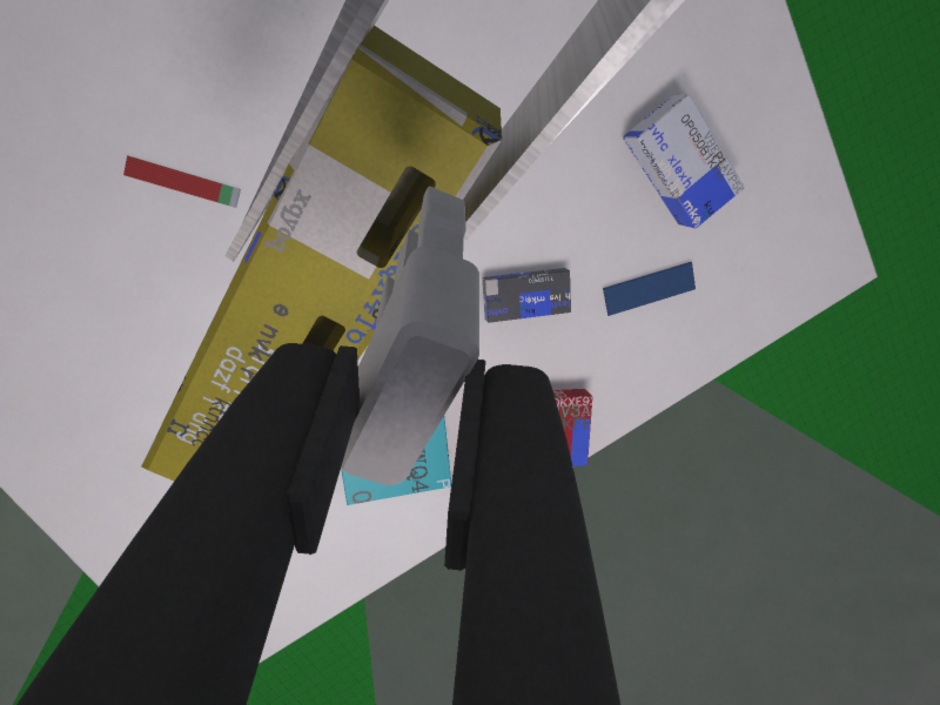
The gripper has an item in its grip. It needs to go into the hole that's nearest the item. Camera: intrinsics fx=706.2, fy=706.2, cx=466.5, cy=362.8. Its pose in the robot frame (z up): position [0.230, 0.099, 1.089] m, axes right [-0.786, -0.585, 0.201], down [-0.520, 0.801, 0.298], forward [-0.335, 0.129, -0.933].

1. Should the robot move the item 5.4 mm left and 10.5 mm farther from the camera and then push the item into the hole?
Not yet. Swing the item's rear end 2° left and 6° closer to the camera, pivoting on its tip. Turn it 8° clockwise, as seen from its rear end. Then make that move, and guide it straight in.
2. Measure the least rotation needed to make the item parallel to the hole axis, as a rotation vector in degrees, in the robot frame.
[4, 4, -1]
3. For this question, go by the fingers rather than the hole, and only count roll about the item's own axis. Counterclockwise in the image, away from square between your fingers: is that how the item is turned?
No
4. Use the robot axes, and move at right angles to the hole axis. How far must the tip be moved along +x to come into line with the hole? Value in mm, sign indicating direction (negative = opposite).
0.7
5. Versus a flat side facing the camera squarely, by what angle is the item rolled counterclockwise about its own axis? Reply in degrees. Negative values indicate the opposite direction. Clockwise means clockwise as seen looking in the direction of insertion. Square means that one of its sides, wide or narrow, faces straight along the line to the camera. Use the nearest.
-16
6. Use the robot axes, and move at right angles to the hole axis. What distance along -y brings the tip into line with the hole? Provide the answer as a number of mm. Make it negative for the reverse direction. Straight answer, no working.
-11.0
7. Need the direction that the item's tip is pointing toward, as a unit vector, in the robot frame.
[0.07, -0.43, -0.90]
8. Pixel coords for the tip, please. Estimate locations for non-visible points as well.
(422, 246)
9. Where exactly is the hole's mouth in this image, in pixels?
(395, 219)
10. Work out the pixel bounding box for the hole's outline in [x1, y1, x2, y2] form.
[354, 163, 438, 270]
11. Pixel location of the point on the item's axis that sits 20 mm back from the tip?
(412, 329)
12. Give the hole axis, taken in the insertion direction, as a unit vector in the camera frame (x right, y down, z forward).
[0.02, -0.57, 0.82]
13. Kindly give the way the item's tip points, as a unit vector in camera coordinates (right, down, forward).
[0.01, -0.65, 0.76]
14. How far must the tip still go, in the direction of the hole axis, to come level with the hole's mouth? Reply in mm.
30.5 mm
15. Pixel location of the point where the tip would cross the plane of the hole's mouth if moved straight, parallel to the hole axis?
(434, 174)
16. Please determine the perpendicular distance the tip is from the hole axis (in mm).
11.8
